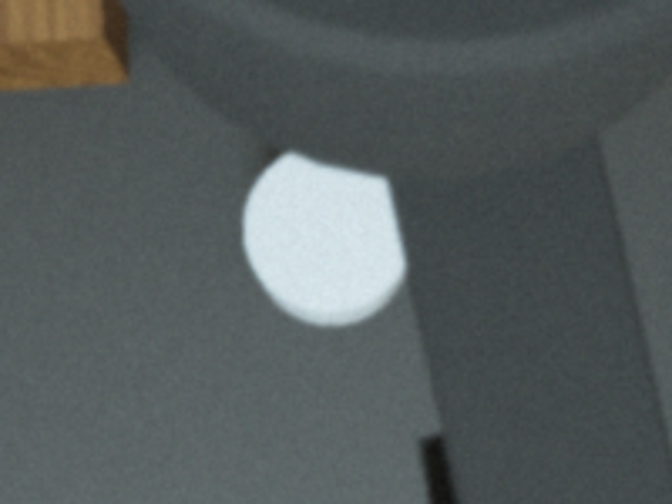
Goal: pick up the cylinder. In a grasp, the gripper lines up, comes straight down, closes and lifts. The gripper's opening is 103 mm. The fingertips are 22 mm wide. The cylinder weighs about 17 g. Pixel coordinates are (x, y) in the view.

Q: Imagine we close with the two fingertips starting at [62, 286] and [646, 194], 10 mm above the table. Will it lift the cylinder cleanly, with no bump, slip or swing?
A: Yes
